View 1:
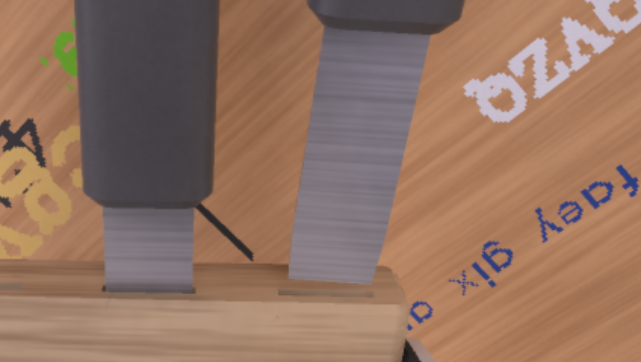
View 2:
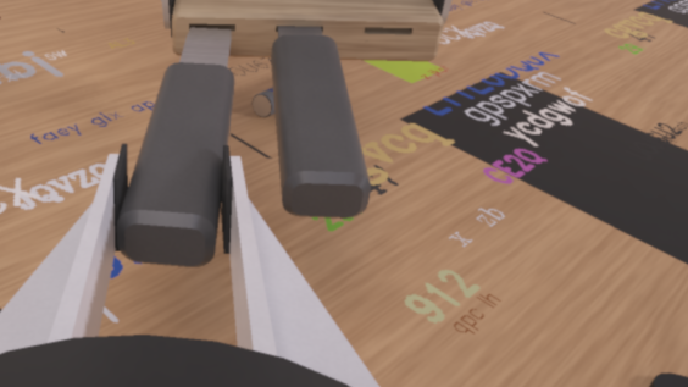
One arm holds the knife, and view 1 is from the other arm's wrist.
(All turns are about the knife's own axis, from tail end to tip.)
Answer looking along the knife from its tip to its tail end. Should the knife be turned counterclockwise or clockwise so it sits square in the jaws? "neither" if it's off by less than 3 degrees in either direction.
neither
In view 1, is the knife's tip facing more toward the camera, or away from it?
Away
